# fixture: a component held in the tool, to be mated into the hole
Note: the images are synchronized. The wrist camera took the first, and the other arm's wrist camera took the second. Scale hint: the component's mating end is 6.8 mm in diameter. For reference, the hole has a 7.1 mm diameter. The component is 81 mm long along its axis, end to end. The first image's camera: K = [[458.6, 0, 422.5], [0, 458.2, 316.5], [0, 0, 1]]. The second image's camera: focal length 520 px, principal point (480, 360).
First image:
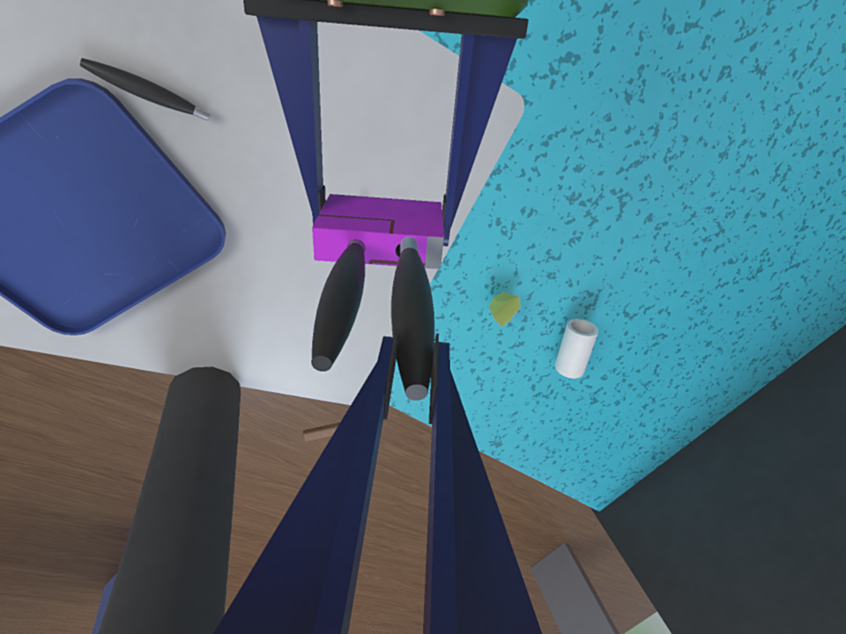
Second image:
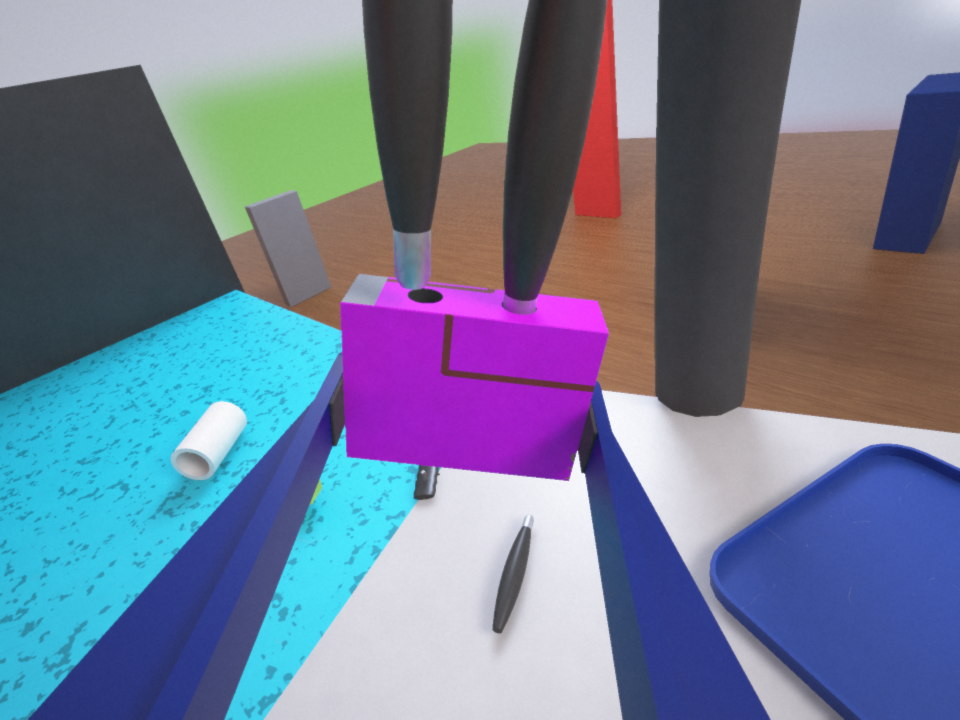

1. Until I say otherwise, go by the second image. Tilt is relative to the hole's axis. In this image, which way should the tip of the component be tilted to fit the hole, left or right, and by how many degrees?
Left, 3.2 degrees
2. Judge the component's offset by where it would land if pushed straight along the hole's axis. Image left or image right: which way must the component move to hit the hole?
Image right
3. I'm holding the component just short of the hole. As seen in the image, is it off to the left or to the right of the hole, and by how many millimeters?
To the left, 2.5 mm
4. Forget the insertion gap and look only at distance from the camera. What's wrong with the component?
Too close to the camera.
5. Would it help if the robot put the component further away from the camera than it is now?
Yes
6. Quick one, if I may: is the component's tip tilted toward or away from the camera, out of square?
Toward
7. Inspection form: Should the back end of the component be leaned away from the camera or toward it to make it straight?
The back end should be leaned 2.4° toward the camera.
